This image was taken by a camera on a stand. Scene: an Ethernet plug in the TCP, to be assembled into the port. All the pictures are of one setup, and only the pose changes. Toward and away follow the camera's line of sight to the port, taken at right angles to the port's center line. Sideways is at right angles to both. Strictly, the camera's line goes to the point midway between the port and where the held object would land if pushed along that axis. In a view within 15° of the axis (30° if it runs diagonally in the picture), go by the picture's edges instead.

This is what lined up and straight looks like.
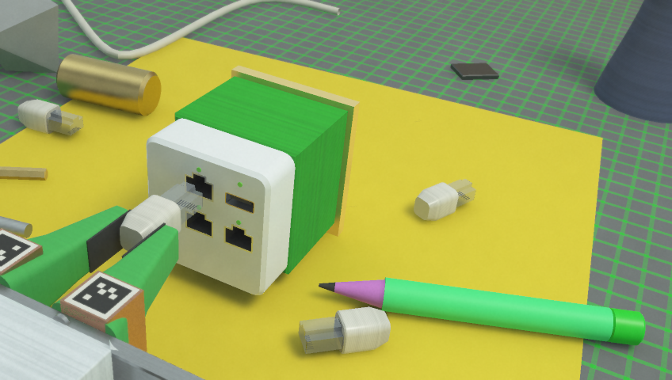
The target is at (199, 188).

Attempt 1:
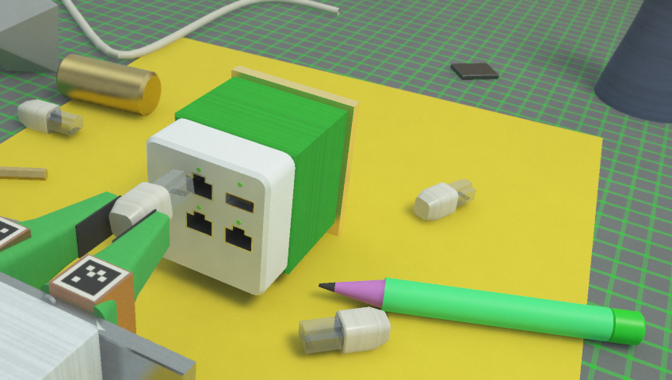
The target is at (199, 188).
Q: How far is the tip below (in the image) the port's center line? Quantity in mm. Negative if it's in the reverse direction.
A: -5.9
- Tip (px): (181, 182)
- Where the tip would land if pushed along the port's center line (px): (190, 175)

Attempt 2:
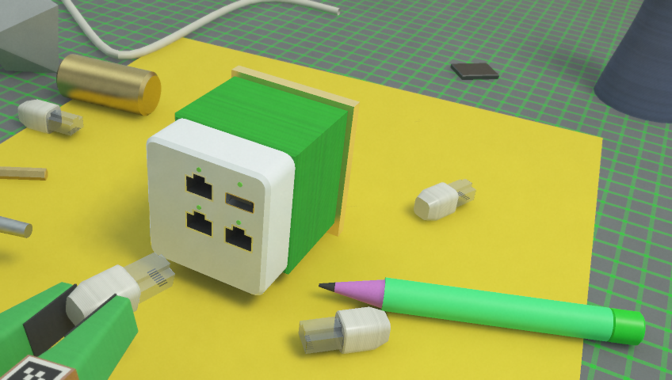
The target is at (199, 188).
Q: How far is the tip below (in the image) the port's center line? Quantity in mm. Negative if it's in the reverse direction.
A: +14.6
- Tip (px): (163, 268)
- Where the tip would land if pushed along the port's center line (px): (227, 213)

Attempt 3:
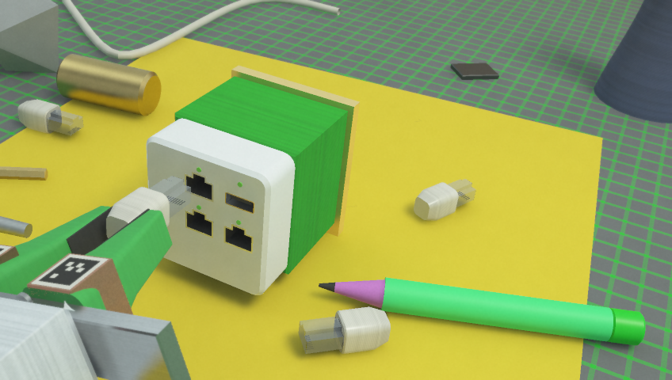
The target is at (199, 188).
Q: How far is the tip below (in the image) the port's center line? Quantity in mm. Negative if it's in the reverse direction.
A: -4.2
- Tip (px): (177, 190)
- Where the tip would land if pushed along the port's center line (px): (198, 174)
